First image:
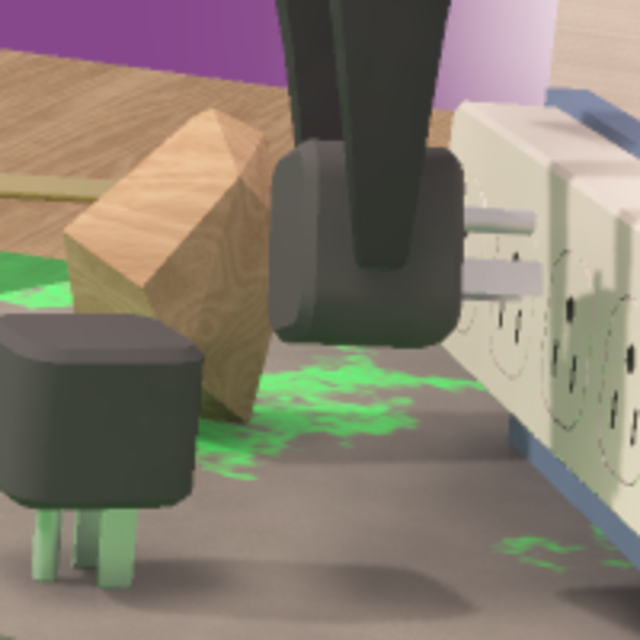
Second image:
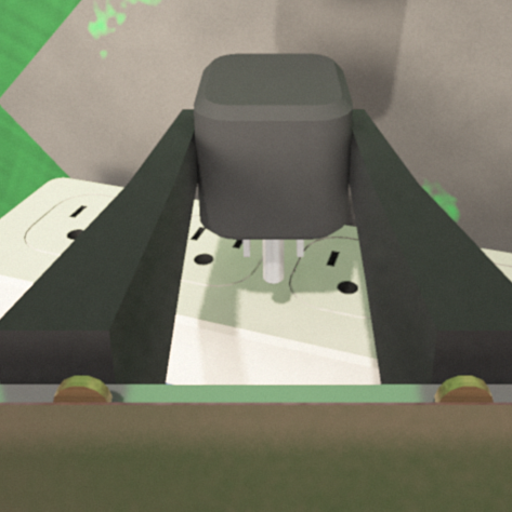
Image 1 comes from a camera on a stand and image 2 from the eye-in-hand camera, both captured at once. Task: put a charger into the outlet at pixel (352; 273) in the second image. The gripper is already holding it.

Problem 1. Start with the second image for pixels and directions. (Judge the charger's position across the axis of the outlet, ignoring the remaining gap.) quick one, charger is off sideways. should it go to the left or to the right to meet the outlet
to the right

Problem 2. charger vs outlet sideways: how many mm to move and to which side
20 mm, right

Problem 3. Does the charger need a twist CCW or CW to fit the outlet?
It needs an 18° twist CW.

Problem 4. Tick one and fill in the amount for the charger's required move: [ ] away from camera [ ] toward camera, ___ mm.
Away from camera, 15 mm

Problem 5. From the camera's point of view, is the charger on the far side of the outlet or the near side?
The near side

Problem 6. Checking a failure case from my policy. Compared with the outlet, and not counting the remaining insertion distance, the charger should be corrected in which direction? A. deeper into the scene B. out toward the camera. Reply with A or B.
A
